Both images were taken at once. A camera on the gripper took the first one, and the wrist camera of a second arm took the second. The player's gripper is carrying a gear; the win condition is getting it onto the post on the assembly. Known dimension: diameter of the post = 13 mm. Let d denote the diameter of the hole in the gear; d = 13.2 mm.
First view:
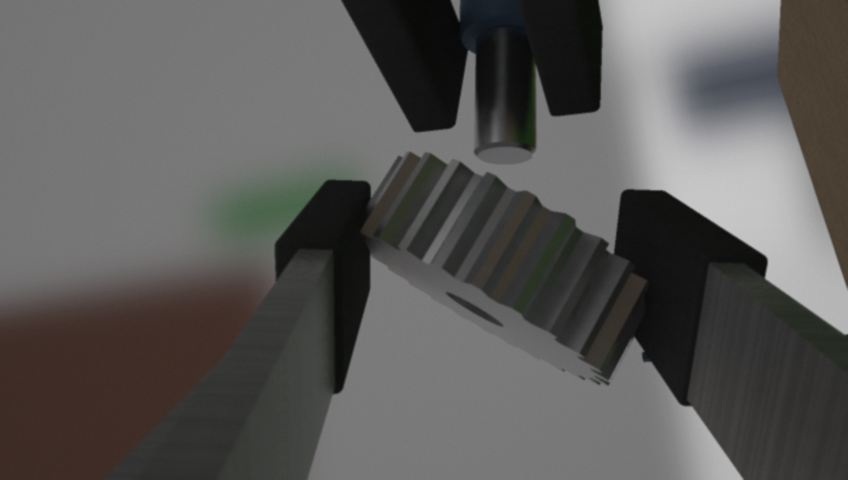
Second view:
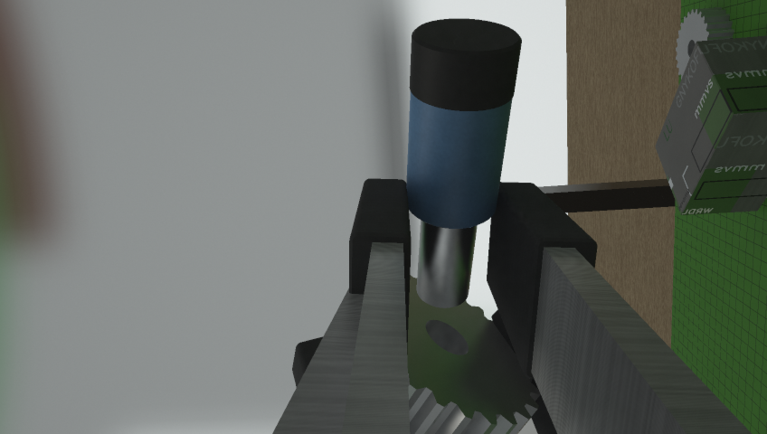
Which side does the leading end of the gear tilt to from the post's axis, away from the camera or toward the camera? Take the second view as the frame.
Away
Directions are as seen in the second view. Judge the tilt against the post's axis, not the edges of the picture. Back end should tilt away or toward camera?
away
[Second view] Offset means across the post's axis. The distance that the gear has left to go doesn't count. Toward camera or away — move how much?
1.2 mm toward the camera.
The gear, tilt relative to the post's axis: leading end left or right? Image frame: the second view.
Right
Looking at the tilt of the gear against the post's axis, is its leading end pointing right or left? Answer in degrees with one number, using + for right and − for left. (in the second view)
25
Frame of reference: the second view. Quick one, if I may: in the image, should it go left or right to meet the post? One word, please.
left
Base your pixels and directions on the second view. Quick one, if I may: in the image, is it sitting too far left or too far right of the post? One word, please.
right
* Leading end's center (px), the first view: x=517, y=234
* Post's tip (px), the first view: x=505, y=156
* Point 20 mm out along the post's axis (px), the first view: x=504, y=251
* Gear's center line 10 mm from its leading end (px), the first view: x=493, y=277
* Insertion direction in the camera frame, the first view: [0.03, -0.98, 0.20]
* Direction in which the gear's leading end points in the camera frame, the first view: [0.51, -0.84, 0.16]
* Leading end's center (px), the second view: x=447, y=336
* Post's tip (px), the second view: x=442, y=292
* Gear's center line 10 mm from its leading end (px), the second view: x=428, y=363
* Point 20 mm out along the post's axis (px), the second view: x=437, y=347
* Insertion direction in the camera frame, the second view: [0.01, -0.82, -0.57]
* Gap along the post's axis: 16.6 mm
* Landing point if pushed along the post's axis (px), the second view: x=452, y=290
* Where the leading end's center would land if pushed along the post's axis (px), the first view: x=517, y=156
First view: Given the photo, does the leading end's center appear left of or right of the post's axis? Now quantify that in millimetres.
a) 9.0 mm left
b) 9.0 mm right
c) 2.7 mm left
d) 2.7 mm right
d
